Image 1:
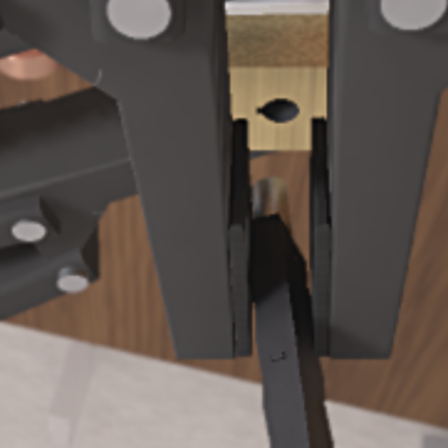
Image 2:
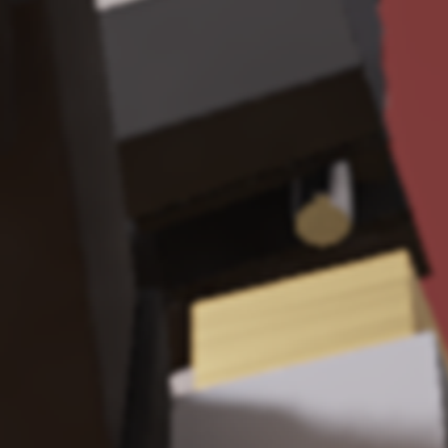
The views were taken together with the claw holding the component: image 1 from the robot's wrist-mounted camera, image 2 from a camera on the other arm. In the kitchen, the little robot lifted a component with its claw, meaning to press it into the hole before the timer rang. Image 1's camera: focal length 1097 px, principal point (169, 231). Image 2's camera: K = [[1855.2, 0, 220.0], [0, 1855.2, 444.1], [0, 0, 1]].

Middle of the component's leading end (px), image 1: (268, 187)
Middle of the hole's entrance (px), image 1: (280, 110)
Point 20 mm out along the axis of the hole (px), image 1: (280, 253)
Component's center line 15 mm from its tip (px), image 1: (283, 302)
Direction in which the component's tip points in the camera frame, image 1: [-0.05, -0.81, 0.58]
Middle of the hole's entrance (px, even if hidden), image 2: (334, 353)
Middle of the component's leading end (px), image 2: (322, 223)
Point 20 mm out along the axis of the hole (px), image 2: (322, 151)
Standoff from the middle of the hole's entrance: 11.2 mm
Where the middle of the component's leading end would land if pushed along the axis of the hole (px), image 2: (329, 341)
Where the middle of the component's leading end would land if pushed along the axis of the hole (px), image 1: (269, 111)
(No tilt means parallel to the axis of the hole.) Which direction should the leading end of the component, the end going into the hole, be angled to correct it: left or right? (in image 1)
right
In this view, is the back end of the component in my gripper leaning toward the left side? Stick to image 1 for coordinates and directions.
No
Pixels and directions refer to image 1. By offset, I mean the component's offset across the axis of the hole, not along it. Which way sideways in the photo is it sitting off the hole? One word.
left
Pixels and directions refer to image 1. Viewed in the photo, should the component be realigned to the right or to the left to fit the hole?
Right
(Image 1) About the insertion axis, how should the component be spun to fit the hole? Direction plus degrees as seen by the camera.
CW 19°
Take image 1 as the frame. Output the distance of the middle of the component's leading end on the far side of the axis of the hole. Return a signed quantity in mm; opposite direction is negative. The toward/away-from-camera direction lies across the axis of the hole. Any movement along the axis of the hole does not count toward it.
0.0
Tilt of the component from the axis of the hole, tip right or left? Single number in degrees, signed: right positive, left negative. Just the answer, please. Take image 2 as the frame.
-1
